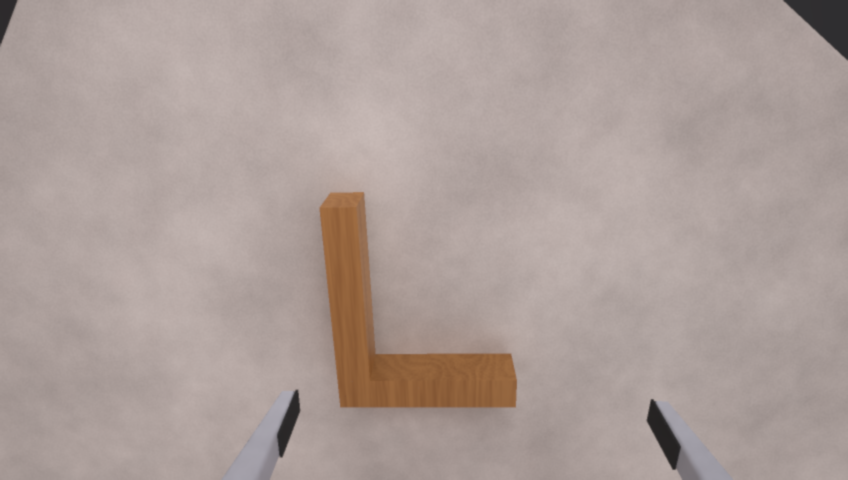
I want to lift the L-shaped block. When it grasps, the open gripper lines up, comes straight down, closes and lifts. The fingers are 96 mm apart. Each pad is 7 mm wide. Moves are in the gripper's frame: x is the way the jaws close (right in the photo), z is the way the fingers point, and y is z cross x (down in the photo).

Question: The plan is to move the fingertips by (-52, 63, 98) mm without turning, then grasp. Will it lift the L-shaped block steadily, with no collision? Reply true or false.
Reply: false

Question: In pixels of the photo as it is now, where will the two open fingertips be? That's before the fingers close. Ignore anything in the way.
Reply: (257, 373) and (449, 379)

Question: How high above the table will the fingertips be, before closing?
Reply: 10 mm
